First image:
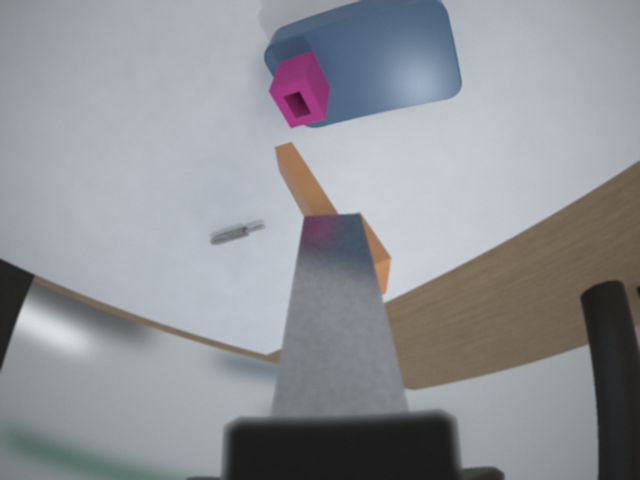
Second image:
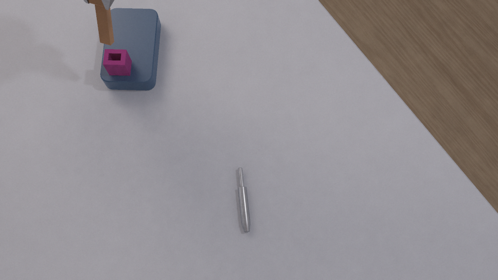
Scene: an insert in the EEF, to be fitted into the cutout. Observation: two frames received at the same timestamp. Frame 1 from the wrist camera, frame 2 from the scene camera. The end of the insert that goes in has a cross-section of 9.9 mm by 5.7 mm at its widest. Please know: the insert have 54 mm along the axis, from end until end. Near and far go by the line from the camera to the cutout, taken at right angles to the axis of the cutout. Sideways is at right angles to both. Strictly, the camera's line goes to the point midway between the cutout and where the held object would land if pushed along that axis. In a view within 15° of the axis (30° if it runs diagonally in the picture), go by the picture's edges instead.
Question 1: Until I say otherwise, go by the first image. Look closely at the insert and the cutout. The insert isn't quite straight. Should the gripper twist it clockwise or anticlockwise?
anticlockwise

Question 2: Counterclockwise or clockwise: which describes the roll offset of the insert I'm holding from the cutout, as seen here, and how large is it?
Clockwise, 19°.

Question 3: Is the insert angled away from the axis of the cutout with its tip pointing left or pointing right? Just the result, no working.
Left

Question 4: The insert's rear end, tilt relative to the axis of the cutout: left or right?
Right

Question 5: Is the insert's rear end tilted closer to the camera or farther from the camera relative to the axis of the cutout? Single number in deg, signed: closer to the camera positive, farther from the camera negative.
+15

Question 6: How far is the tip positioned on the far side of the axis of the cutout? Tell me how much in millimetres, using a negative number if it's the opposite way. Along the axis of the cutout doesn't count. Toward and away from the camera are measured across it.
+1
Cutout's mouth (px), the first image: (297, 105)
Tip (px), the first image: (285, 156)
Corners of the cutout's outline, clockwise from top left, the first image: (283, 96), (299, 91), (311, 113), (295, 118)
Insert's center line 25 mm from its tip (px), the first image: (314, 206)
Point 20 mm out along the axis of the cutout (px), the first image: (288, 139)
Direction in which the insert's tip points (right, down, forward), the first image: [-0.38, -0.69, 0.61]
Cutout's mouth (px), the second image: (114, 56)
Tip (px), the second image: (107, 42)
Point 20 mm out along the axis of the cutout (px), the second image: (108, 46)
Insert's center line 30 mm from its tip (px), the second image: (102, 10)
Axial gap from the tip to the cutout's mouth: 27 mm
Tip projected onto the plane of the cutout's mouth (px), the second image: (115, 57)
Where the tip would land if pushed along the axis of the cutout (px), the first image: (297, 106)
